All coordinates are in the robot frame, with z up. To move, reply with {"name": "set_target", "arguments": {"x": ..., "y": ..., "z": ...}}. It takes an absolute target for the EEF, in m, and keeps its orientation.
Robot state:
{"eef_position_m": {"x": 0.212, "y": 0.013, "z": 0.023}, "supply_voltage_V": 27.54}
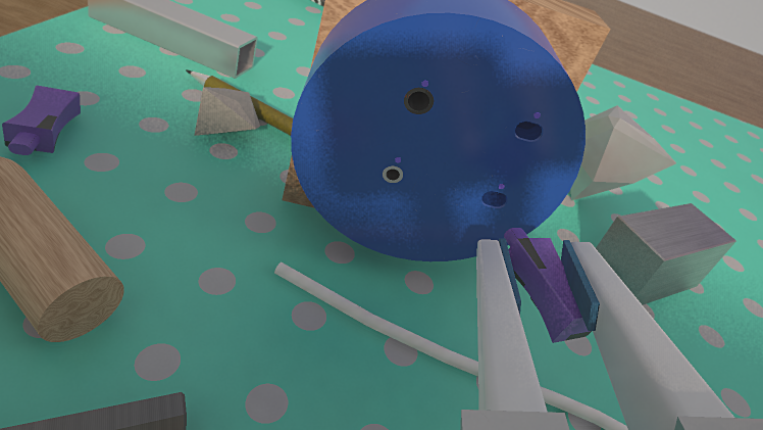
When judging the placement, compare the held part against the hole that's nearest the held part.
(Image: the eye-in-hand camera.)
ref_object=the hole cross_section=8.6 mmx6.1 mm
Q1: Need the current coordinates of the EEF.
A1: {"x": 0.212, "y": 0.013, "z": 0.023}
